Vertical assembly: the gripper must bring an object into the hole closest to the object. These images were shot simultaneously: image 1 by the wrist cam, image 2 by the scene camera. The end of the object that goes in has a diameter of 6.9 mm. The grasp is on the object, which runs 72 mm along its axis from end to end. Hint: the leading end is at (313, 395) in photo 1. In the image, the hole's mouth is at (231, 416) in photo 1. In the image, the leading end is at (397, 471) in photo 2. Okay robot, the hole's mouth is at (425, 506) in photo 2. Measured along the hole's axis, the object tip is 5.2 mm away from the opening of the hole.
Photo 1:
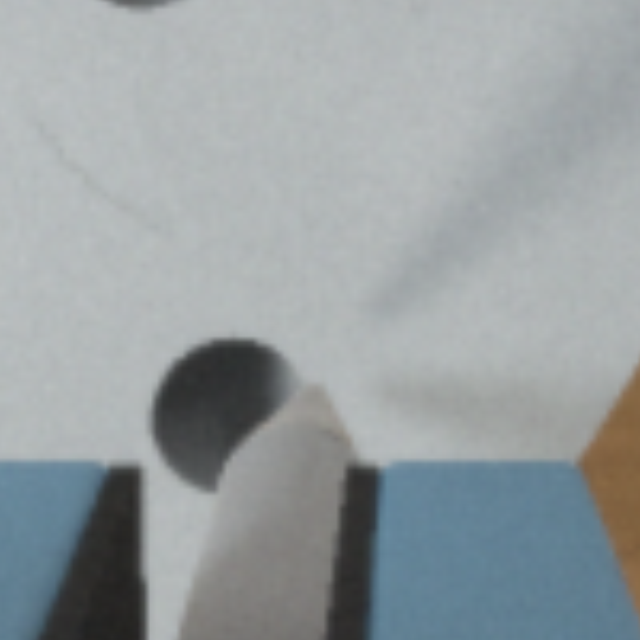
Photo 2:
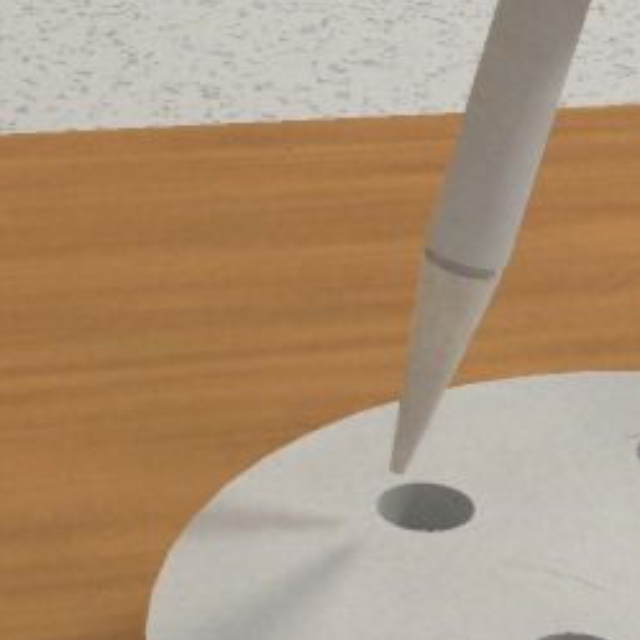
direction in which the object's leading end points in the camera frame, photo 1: [0.00, -0.15, 0.99]
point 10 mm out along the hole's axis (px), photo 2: (431, 405)
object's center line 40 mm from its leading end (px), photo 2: (533, 36)
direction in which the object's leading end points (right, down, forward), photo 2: [-0.30, 0.90, 0.31]
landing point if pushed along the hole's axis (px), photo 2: (394, 523)
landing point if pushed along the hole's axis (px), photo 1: (295, 374)

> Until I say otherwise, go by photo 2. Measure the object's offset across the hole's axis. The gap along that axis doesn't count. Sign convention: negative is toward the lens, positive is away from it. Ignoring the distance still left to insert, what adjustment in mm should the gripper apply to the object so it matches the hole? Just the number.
3

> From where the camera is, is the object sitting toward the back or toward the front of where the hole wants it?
front

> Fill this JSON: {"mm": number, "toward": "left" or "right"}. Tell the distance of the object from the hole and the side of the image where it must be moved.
{"mm": 3, "toward": "right"}

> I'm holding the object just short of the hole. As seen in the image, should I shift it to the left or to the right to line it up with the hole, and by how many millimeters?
To the right, 3 mm

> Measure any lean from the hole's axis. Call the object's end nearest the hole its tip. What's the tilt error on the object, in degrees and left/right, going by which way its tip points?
13° left

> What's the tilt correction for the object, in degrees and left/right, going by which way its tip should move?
13° right

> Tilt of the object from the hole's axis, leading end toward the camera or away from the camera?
toward

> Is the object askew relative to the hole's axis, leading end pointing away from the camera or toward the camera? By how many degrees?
toward, 4 degrees

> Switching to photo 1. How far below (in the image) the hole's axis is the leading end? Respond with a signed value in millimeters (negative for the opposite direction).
-2

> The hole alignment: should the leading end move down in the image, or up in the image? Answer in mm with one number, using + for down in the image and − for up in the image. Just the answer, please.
2

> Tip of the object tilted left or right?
Right

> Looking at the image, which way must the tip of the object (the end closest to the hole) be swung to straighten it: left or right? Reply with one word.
left
